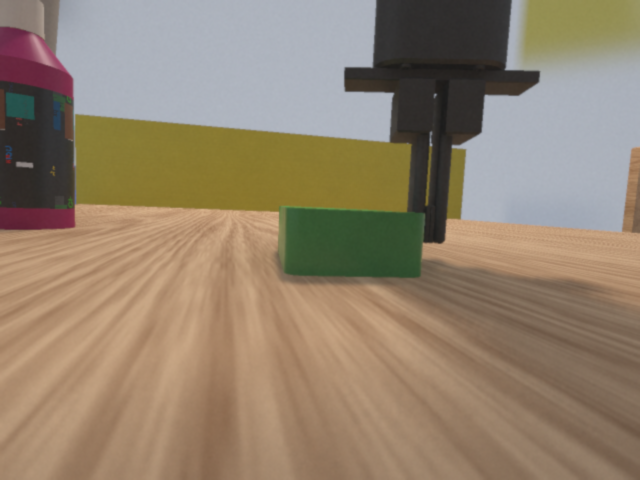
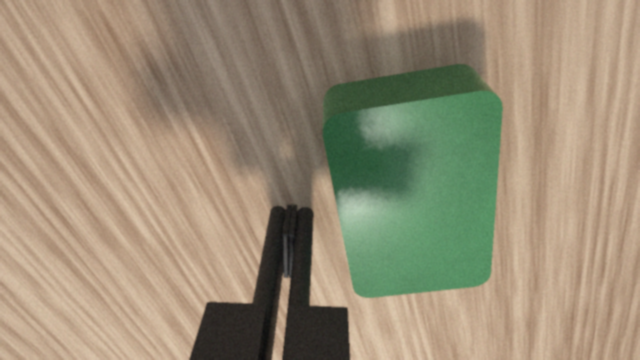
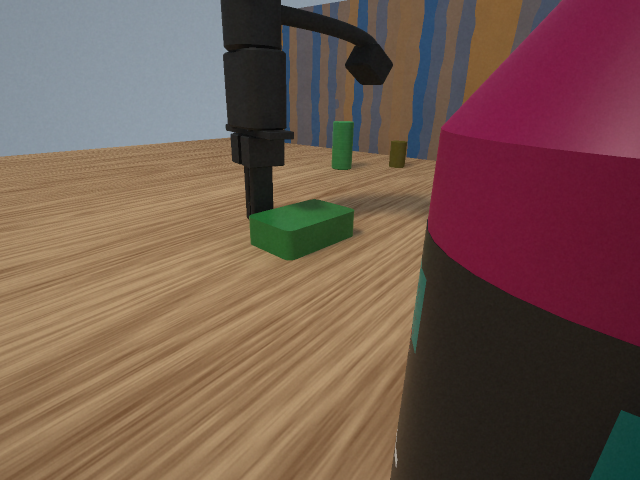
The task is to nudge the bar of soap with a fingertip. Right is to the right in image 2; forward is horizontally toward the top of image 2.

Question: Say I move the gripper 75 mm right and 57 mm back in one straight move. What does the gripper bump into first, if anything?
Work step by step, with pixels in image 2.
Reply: Path of the gripper's tip: [292, 225] to [450, 316]
Height above the table: 10 mm to 10 mm
After 16 mm, a finger hits the bar of soap at [346, 254].
Answer: The bar of soap

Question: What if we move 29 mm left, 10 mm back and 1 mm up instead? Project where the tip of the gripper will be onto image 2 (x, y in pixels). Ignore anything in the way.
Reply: [225, 244]

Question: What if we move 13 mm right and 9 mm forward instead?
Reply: [323, 209]

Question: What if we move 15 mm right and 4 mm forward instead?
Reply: [329, 218]

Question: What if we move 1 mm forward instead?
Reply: [292, 224]
